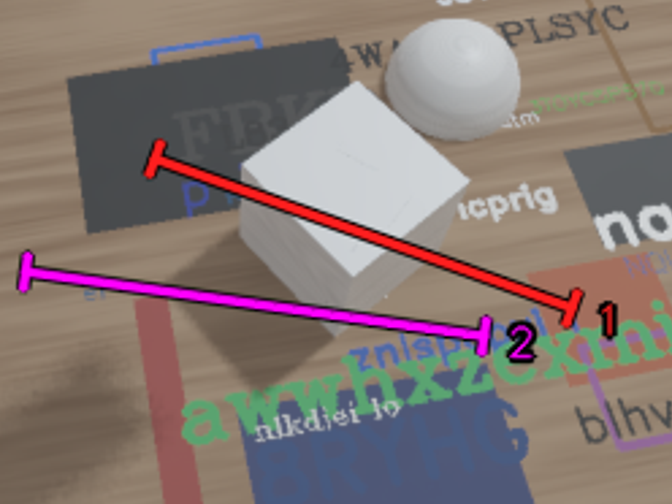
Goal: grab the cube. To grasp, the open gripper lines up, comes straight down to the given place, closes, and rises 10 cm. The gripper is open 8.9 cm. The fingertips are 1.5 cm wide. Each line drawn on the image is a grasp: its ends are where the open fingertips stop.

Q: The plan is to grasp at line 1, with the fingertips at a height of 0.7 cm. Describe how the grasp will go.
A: It's held firmly, and lifts cleanly.
